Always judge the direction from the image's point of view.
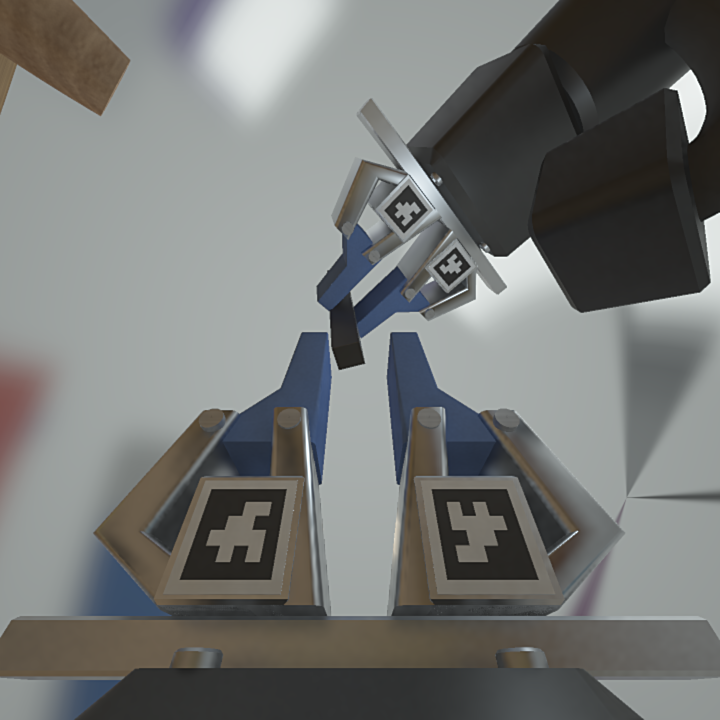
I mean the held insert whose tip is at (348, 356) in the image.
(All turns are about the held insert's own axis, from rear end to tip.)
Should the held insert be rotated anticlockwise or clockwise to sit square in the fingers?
Anticlockwise
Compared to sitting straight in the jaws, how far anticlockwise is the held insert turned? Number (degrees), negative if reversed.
-31
